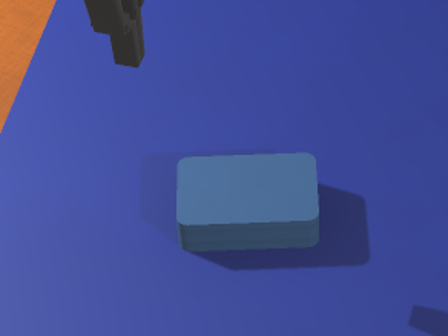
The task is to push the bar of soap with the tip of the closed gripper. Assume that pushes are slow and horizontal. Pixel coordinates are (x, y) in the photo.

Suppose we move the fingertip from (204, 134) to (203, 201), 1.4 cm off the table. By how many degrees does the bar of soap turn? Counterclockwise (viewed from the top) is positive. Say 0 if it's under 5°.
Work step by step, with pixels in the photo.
In the photo, it goes mostly down.
The center of mass is at (248, 201).
The push's line passes left of the center of mass.
Pushing down, left of the center of mass, turns it counterclockwise.
Answer: 30
